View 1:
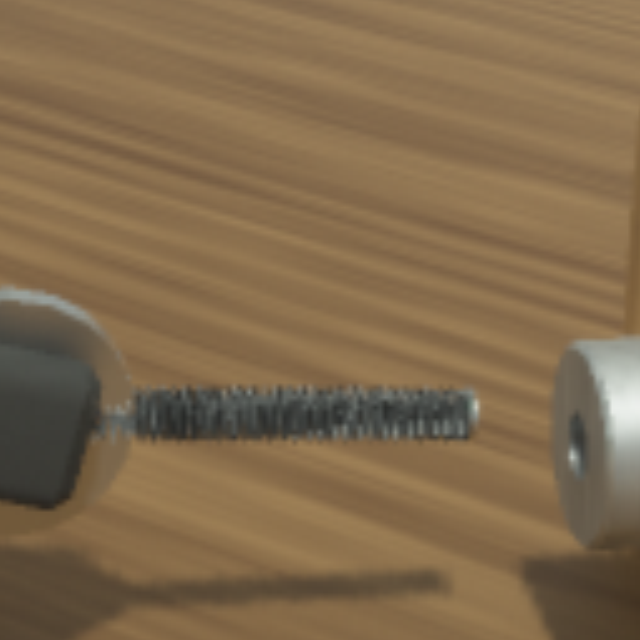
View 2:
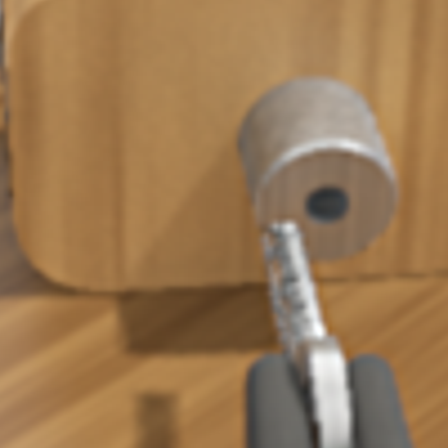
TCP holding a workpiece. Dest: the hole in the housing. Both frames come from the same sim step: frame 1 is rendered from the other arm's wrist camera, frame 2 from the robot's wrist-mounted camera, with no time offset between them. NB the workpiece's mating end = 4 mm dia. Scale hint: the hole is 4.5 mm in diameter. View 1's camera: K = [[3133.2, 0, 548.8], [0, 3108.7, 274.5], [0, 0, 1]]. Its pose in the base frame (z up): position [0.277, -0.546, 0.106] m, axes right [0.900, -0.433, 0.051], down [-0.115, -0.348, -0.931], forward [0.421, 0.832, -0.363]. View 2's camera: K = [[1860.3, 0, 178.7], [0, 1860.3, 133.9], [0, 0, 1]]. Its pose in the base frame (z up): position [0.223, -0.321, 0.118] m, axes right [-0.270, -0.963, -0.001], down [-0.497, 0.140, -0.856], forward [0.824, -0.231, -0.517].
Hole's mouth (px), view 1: (578, 446)
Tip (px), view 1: (471, 415)
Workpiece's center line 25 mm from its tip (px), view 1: (103, 413)
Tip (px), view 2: (282, 239)
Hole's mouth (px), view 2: (327, 205)
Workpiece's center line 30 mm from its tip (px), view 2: (319, 433)
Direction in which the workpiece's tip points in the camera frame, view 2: [-0.05, -0.47, 0.88]
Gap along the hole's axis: 6.1 mm
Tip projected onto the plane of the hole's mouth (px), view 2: (273, 204)
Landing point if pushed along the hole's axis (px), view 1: (557, 409)
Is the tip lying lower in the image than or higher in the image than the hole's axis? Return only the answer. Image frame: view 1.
Higher
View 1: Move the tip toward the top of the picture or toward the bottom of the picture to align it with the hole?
Down
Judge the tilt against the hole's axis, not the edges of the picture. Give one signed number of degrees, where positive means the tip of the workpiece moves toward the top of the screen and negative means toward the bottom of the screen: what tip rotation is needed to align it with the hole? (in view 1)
4
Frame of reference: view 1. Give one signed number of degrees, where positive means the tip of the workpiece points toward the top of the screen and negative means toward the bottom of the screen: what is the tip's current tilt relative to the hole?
-4
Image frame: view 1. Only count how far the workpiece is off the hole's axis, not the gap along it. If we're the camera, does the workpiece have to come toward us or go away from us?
toward us
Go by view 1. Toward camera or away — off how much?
4.6 mm away from the camera.
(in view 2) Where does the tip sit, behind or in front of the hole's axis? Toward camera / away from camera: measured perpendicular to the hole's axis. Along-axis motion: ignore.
In front
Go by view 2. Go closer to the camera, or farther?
Farther.
